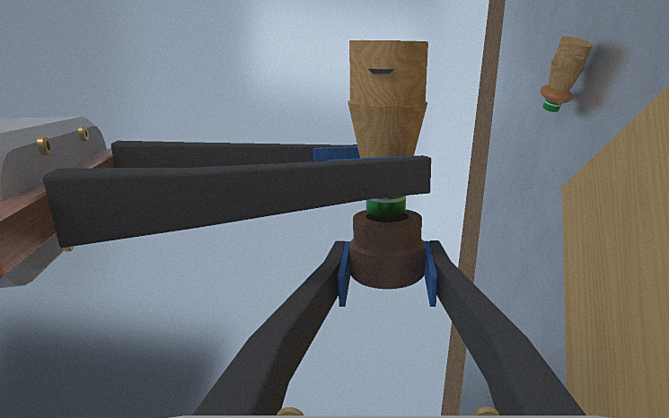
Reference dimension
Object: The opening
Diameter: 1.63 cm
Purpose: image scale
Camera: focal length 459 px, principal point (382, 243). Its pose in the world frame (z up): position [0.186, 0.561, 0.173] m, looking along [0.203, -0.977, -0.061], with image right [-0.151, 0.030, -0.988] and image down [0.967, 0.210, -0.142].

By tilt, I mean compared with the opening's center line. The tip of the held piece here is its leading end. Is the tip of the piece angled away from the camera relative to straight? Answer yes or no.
yes

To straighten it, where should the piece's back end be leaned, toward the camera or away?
It should be leaned away from the camera.

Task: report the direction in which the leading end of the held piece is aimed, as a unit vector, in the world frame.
[0.97, -0.19, -0.14]

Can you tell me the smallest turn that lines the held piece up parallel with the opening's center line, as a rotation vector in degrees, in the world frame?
[1, 1, 4]

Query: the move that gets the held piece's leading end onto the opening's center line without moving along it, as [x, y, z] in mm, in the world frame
[0.2, 2.1, -0.6]

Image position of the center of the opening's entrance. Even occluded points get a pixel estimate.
(387, 216)

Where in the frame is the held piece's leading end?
(385, 210)

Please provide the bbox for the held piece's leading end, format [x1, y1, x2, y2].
[366, 204, 404, 216]

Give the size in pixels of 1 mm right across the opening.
2.7

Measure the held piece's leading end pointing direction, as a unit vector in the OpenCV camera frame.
[-0.01, 0.92, 0.39]

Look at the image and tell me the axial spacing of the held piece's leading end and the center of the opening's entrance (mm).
1.6 mm

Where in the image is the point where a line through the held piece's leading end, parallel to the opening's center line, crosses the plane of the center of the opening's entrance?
(385, 214)
